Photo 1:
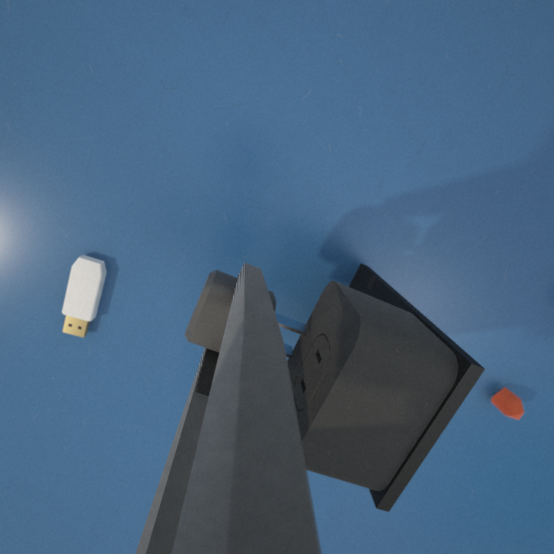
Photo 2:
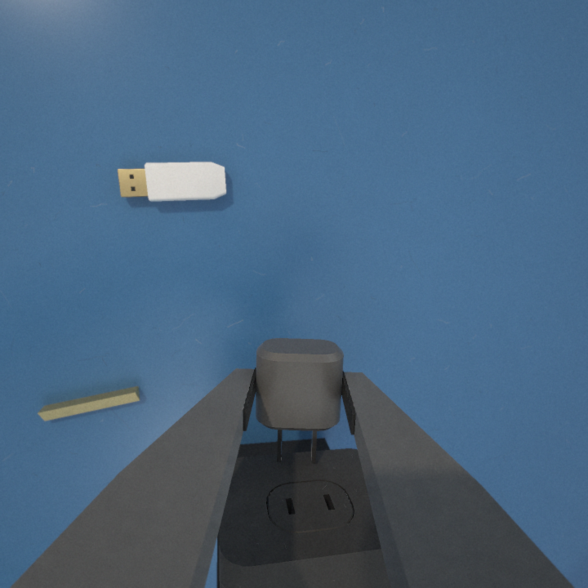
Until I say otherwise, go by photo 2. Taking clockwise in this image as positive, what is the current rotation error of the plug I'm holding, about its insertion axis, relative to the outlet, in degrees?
+11°

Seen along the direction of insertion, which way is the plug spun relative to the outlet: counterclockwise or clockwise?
It's spun clockwise.

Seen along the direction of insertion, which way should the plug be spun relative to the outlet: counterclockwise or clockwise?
It should be spun counterclockwise.

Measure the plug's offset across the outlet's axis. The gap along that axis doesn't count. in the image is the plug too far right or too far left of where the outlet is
too far left

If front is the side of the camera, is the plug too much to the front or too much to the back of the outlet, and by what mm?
Too much to the back, 21.5 mm.

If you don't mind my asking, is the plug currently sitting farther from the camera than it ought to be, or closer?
farther
